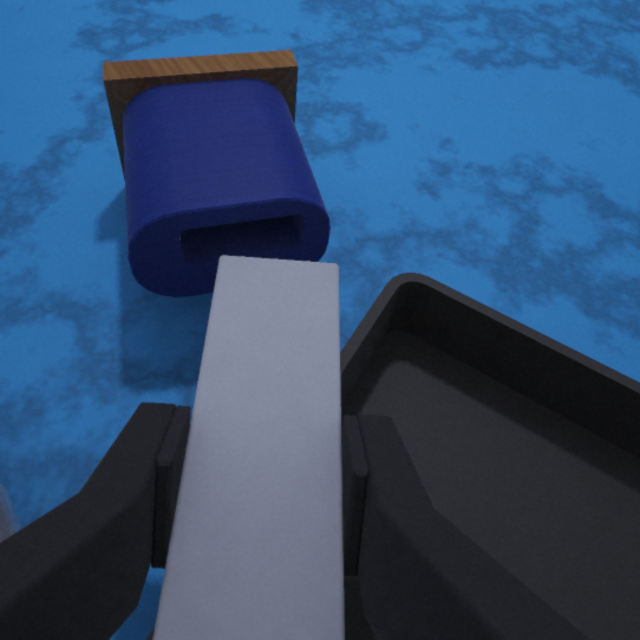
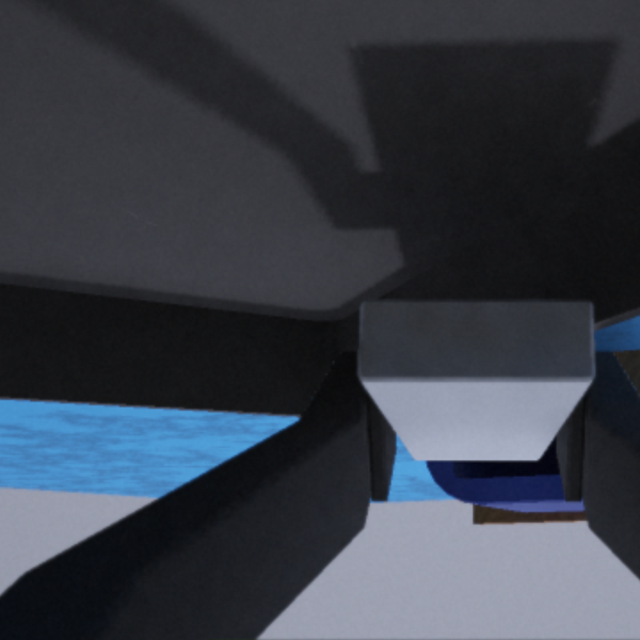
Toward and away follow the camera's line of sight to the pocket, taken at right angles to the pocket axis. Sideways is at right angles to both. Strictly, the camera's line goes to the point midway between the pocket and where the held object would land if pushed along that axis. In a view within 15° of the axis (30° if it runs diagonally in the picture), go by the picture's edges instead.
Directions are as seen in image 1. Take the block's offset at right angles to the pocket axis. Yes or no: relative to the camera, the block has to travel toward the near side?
Yes
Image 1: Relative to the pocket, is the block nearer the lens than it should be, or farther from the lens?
Farther
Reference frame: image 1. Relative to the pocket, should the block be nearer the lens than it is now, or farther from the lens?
Nearer
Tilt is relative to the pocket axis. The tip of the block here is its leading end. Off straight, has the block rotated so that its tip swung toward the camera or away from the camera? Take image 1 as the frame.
Away from the camera
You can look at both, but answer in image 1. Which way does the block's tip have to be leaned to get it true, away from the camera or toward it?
Toward
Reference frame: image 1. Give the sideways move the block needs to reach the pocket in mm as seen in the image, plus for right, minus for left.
-6 mm
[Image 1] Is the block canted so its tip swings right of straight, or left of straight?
Right
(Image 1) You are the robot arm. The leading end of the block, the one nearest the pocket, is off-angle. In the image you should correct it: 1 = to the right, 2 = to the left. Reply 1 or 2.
2
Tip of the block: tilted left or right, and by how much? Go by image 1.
Right by 15°
